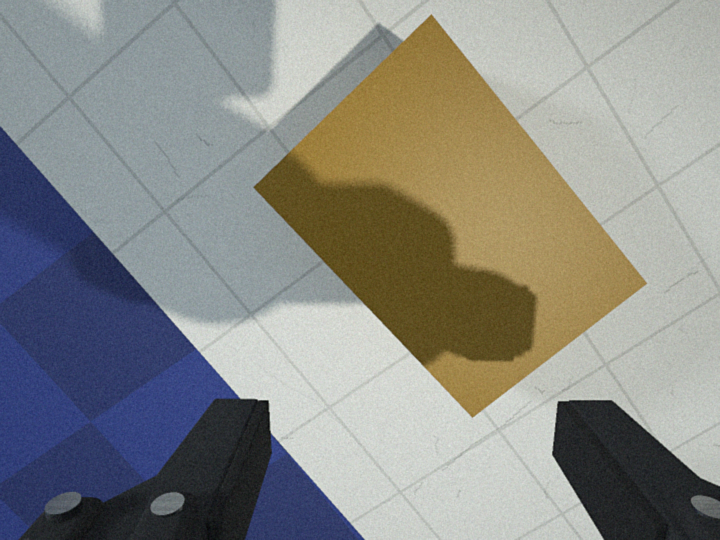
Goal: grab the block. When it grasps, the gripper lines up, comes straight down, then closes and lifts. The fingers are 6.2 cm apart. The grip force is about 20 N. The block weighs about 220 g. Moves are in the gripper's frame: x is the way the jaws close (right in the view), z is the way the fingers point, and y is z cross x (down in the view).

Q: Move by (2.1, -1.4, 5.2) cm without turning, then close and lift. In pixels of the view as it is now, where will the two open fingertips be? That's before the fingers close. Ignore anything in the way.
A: (367, 296) and (563, 296)

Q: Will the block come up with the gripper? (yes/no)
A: no

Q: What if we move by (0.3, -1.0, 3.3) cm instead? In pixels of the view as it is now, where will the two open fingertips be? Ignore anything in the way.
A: (303, 329) and (523, 330)

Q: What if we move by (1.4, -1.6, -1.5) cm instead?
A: (330, 391) and (675, 392)

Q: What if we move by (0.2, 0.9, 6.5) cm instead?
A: (313, 347) and (488, 347)

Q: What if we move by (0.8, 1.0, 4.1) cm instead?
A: (324, 380) and (526, 381)
